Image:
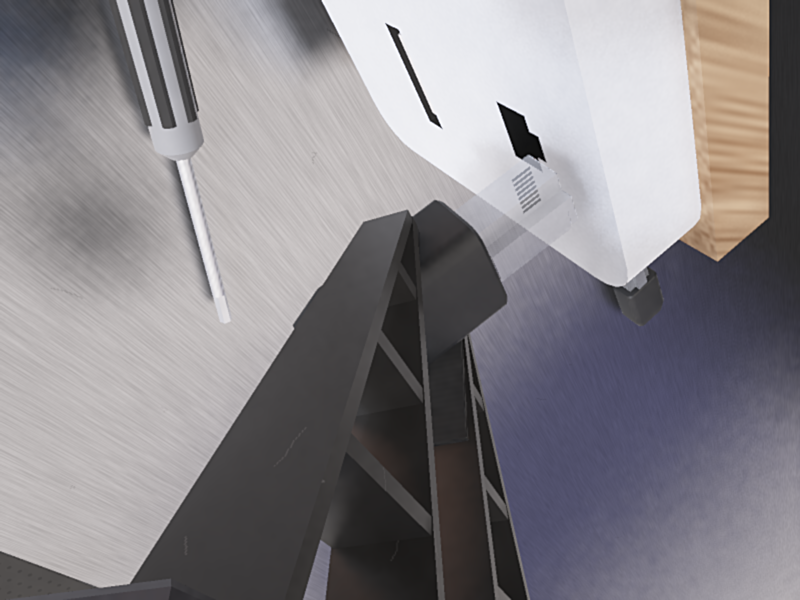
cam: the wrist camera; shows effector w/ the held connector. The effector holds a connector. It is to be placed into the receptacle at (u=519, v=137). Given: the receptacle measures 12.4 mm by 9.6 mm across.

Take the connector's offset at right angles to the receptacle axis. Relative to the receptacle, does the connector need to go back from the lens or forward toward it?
Back from the lens, 10.6 mm.

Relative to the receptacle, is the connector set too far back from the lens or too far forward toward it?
Too far forward toward the lens, 10.6 mm.

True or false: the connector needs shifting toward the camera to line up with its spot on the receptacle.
False

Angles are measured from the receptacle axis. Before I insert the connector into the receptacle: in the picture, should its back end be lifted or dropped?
Dropped

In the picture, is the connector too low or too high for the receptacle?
It's too low in the picture.
